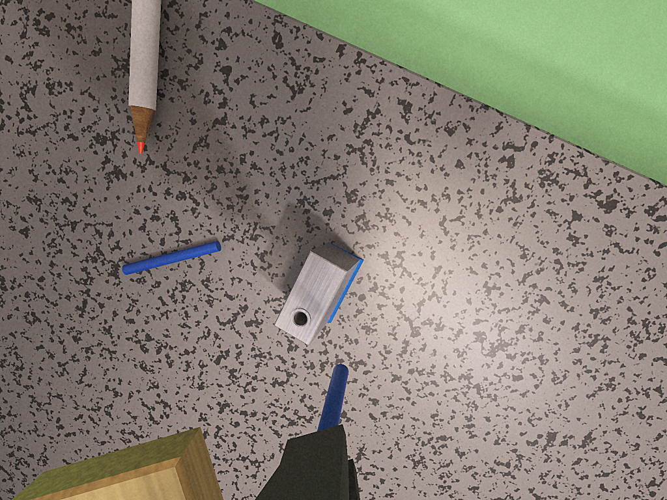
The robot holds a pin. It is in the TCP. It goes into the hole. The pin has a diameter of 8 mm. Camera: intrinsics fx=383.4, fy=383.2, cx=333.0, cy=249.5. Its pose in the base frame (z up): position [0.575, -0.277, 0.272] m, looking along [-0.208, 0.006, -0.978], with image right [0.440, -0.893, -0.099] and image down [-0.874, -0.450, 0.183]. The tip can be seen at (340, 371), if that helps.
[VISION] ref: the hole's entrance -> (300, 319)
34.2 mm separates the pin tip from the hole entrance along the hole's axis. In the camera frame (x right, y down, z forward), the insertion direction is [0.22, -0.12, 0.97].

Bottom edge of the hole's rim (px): (300, 325)
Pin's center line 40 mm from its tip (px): (329, 421)
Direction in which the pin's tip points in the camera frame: [0.14, -0.22, 0.97]
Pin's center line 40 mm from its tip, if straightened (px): (321, 412)
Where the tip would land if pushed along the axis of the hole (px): (352, 346)
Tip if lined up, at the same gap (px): (280, 338)

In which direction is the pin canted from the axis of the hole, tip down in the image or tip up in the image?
Up

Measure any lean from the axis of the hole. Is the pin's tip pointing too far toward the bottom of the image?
No

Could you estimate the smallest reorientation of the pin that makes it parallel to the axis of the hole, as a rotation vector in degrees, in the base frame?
[-7, 3, 0]

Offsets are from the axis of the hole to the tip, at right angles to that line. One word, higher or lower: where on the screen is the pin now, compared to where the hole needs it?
lower

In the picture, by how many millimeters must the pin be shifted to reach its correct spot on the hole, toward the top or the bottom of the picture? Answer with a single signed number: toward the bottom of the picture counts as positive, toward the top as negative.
-14.8 mm

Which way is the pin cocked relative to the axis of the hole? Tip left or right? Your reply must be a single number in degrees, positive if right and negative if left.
-5

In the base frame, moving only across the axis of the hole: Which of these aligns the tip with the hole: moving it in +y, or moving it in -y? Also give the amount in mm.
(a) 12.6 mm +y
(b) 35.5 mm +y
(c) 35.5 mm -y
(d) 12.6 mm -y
b
